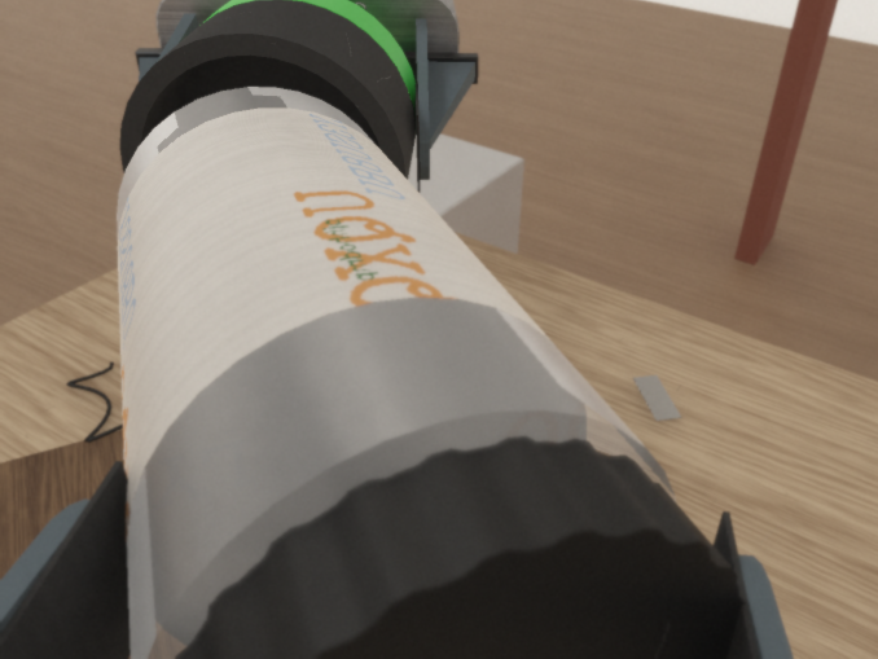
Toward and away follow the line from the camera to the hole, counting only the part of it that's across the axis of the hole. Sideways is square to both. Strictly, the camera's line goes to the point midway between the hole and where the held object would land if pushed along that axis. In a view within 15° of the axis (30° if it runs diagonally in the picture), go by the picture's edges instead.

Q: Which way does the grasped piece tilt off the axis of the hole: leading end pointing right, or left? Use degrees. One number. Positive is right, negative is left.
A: -17
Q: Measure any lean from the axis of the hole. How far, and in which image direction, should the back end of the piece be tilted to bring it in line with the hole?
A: 17° to the left
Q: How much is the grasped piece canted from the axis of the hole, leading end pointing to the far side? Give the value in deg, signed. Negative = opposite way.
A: 15
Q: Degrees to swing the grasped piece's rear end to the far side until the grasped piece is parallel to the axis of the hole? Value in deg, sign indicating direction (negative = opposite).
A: 15
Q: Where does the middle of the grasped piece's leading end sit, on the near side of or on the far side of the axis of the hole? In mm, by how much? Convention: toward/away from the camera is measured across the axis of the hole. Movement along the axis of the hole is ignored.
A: near side, 3.9 mm
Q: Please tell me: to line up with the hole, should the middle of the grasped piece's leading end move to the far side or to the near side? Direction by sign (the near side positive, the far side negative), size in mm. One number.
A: -3.9
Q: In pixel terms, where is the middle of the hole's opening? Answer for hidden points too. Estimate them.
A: (265, 173)
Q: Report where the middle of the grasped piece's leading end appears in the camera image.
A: (263, 214)
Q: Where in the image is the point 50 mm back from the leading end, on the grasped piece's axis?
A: (309, 323)
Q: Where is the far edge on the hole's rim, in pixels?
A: (220, 260)
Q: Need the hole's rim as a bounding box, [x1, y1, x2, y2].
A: [141, 56, 385, 273]
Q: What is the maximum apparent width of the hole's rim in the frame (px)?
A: 252 px
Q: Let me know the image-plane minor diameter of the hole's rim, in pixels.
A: 209 px
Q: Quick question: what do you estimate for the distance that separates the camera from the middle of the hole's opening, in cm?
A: 20.8 cm
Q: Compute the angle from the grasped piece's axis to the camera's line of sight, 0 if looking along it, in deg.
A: 24 deg
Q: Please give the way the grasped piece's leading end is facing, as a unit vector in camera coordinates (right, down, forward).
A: [-0.42, -0.44, 0.79]
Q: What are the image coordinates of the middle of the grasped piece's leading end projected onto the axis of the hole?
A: (240, 219)
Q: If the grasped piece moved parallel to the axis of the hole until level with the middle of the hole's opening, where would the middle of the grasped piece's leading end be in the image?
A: (286, 168)
